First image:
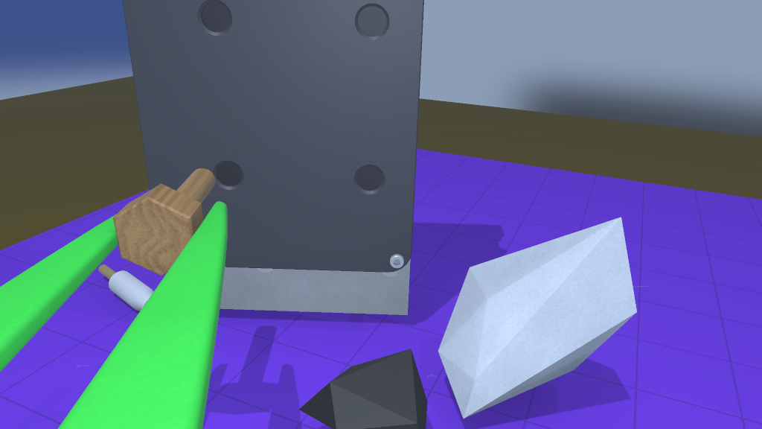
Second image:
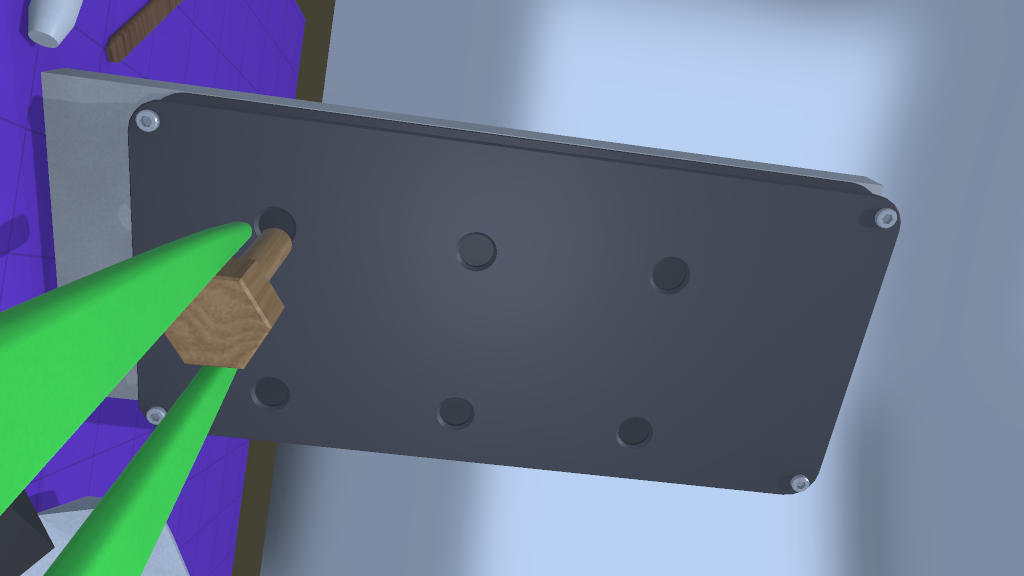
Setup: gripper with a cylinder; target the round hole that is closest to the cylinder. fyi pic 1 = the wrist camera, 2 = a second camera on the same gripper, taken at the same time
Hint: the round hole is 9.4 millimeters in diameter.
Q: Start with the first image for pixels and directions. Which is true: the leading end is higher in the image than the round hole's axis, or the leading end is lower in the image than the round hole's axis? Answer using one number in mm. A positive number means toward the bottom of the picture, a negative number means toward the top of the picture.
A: -5.1
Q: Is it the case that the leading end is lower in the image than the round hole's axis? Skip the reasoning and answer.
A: No
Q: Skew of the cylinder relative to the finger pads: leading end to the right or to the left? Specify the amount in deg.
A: 0°
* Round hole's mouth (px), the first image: [228, 175]
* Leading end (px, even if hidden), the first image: [204, 178]
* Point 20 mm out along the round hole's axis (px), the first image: [211, 195]
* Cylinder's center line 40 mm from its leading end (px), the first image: [160, 231]
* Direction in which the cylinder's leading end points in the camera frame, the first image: [-0.01, -0.38, 0.92]
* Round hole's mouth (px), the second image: [275, 227]
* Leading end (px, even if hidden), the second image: [276, 241]
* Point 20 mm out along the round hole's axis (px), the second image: [252, 251]
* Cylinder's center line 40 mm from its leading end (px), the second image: [219, 313]
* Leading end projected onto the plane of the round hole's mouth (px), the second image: [295, 220]
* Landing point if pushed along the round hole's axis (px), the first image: [220, 161]
